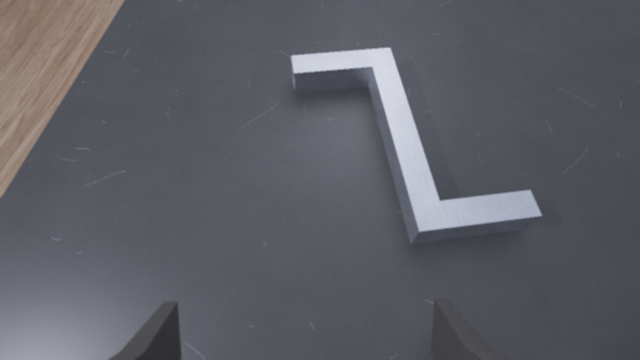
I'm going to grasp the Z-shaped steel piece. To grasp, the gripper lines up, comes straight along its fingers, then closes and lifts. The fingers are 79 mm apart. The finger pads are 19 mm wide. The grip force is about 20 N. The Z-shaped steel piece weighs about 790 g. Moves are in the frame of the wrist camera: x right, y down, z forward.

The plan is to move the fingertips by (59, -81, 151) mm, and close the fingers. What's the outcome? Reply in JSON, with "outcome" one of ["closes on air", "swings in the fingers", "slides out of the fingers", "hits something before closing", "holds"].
{"outcome": "holds"}

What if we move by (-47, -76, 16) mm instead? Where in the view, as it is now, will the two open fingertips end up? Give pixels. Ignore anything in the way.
(63, 95) and (288, 96)

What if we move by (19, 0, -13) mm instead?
(232, 348) and (514, 344)
